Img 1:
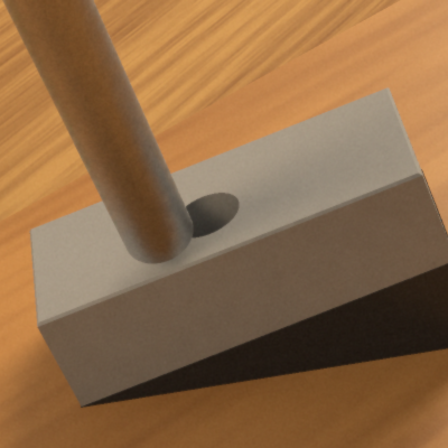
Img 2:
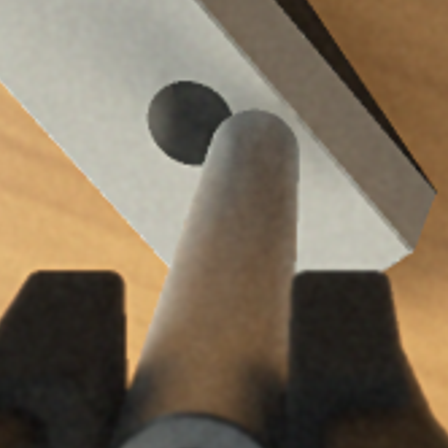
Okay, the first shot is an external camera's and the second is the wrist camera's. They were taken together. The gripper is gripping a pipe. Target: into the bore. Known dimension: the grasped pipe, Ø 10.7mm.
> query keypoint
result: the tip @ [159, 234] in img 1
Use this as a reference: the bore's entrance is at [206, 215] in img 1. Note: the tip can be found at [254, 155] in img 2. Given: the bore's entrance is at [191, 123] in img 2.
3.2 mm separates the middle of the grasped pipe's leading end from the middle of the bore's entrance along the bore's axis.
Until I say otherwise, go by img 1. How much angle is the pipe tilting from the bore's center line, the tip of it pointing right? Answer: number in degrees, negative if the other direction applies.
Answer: -1
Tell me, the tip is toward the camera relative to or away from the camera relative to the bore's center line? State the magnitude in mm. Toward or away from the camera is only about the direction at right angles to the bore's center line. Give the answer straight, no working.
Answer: toward, 4.2 mm
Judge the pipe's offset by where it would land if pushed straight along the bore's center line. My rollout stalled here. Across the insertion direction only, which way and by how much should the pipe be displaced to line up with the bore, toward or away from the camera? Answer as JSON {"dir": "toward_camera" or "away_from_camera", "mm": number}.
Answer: {"dir": "away_from_camera", "mm": 4.2}
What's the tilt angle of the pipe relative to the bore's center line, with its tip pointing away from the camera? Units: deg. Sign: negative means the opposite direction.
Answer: 20
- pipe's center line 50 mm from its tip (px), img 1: [57, 18]
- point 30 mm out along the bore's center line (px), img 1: [130, 56]
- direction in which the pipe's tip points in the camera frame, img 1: [0.20, 0.55, 0.81]
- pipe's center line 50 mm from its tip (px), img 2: [239, 240]
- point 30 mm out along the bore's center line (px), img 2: [116, 234]
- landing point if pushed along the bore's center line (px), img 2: [260, 144]
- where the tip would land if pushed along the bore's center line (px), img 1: [166, 250]
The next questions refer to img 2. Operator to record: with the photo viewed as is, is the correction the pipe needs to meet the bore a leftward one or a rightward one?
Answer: Leftward
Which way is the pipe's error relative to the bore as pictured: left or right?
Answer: Right
